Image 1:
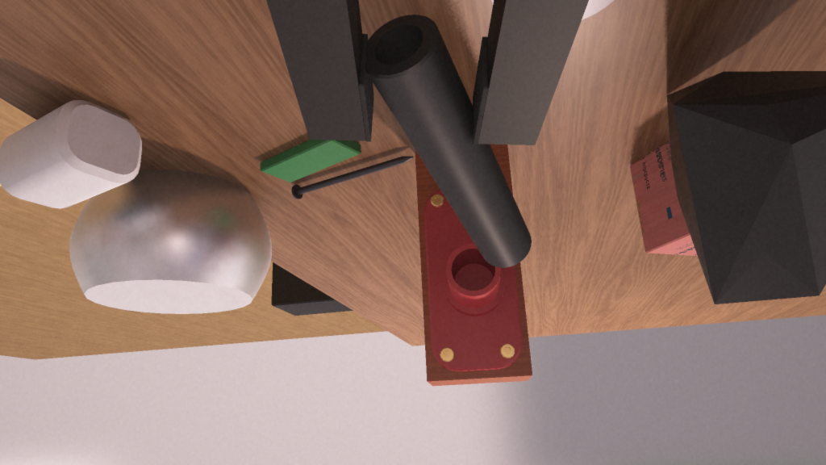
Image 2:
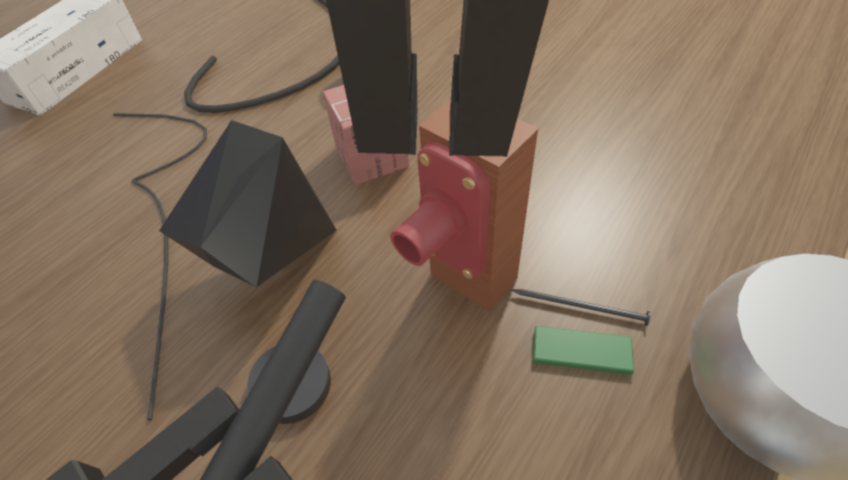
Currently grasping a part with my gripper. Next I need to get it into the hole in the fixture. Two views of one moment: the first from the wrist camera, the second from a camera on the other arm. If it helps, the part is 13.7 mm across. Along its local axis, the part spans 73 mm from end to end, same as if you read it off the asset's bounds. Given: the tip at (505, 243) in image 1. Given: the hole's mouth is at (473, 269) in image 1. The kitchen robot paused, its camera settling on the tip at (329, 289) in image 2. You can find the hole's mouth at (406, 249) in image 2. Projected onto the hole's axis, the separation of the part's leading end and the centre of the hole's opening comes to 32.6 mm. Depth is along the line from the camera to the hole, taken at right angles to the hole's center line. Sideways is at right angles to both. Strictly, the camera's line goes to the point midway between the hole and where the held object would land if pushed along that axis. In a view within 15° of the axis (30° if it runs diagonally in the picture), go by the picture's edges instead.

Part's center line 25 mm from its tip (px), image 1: (479, 195)
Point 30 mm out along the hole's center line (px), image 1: (471, 241)
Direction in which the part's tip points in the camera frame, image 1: [0.37, 0.46, 0.81]
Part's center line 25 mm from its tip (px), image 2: (295, 351)
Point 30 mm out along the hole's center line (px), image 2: (352, 301)
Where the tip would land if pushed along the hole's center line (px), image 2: (389, 234)
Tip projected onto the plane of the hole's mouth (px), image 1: (502, 274)

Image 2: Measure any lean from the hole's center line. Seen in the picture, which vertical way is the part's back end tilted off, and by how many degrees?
Down, 18.3°

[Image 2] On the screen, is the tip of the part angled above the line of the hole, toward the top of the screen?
Yes

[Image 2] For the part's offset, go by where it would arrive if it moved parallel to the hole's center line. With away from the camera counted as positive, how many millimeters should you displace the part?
-2.6 mm

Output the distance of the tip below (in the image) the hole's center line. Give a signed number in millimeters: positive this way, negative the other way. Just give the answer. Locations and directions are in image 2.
-8.9

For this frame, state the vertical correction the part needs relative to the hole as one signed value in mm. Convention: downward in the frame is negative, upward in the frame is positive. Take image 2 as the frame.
-8.9 mm
